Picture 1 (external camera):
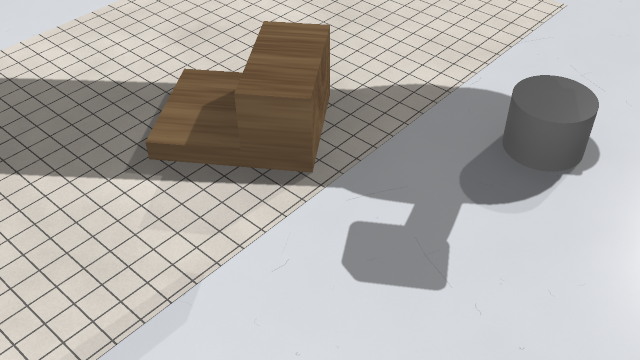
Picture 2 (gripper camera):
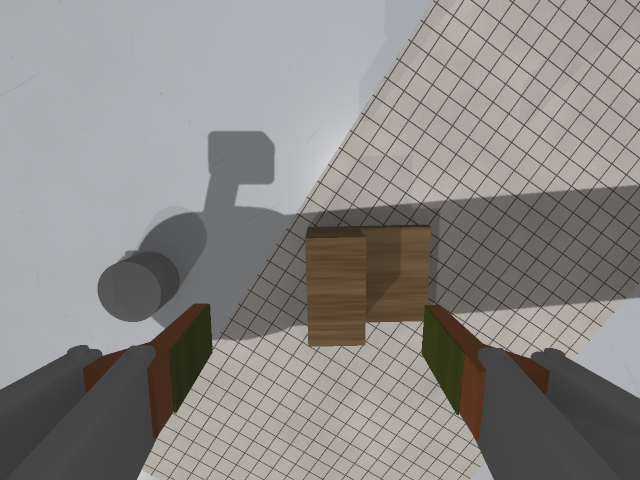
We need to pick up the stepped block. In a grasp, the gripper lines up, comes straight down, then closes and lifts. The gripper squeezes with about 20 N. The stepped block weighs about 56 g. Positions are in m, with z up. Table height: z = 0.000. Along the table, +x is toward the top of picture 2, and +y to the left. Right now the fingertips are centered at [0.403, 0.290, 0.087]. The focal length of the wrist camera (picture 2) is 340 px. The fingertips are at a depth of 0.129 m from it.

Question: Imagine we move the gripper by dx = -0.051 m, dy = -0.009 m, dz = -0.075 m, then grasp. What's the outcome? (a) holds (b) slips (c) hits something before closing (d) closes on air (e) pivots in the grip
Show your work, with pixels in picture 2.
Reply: Open fingertips: [268, 351] and [397, 352]
Their height above the table: 0.012 m
Way in: clear.
Between the pads: nothing. They close 0.008 m to the side of it.
Answer: d
